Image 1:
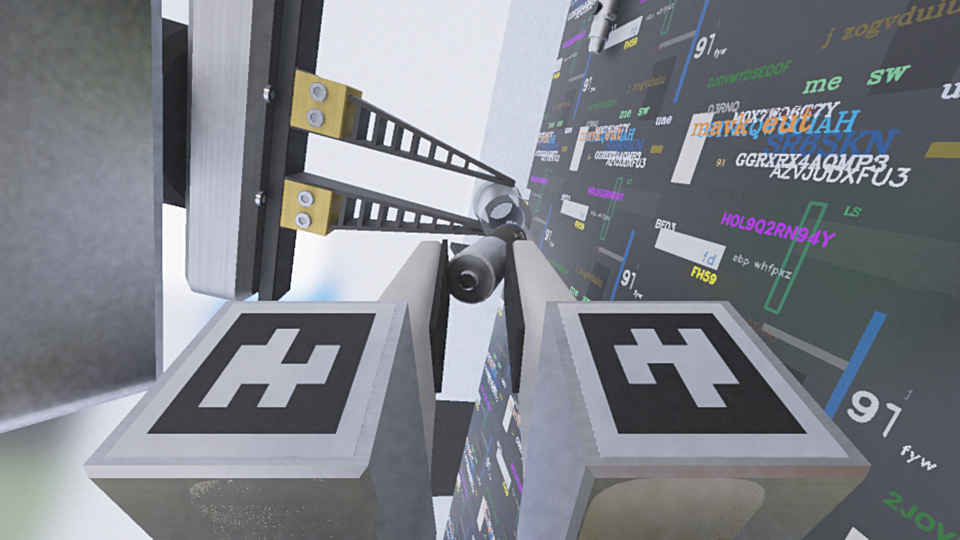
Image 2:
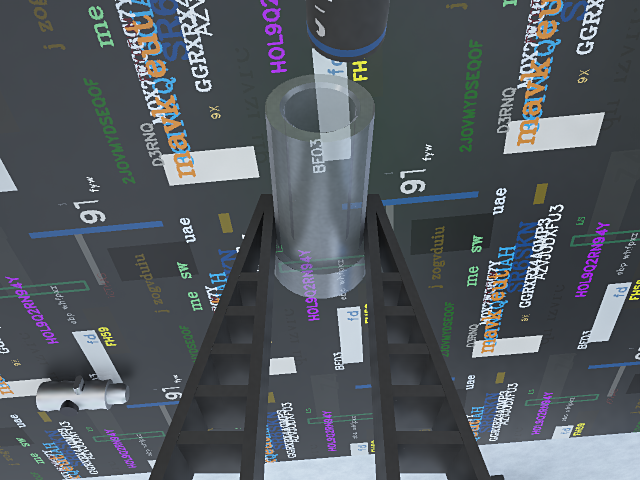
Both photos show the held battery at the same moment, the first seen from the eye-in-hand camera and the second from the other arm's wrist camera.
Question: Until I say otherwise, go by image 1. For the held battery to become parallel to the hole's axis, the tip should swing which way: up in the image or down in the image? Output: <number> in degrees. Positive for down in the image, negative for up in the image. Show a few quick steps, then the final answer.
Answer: Tip at (509, 240)
30 mm back along its center line: (485, 263)
If it were straight, that would be at (526, 276)
The difference has a component of 11.4 px up in the image
At about 4.17 px/mm, that's 11.4 / 4.17 = 2.7 mm
Its tail end leans asin(2.7 / 30) = 5° that way, so its tip points down in the image
So: -5

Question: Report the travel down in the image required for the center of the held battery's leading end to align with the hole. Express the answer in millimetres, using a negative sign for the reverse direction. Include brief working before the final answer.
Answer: Tip at (509, 240), hole at (506, 220)
Gap along the axis ≈ 11.8 mm
Pushed straight in, it lands at (505, 231)
Its miss has a component of 10.7 px down in the image
Scale that way ≈ 3.03 px/mm
Offset = 10.7 / 3.03 = 3.5 mm
So: -3.5

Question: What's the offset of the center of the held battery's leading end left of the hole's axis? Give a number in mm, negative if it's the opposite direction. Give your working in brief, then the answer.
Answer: Tip at (509, 240), hole at (506, 220)
Gap along the axis ≈ 11.8 mm
Pushed straight in, it lands at (505, 231)
Its miss has a component of 1.4 px left
Scale that way ≈ 3.07 px/mm
Offset = 1.4 / 3.07 = 0.5 mm
So: 0.5

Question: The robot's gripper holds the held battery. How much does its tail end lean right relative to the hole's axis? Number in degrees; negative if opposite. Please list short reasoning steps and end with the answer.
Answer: Tip at (509, 240)
30 mm back along its center line: (485, 263)
If it were straight, that would be at (526, 276)
The difference has a component of 39.9 px left
At about 4.41 px/mm, that's 39.9 / 4.41 = 9.0 mm
Its tail end leans asin(9.0 / 30) = 17° that way, so its tip points right
So: -17

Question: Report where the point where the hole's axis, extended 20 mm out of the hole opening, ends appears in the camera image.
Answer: (515, 236)

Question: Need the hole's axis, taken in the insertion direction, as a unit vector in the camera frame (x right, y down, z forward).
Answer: [-0.05, -0.35, 0.93]

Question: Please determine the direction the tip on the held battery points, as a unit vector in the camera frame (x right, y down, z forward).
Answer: [0.26, -0.26, 0.93]

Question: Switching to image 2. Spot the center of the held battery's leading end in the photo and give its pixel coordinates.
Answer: (346, 32)

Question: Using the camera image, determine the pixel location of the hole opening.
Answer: (320, 106)

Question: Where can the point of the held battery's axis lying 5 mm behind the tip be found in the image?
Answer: (347, 4)

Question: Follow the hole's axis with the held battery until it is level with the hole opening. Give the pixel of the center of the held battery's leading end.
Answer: (343, 104)
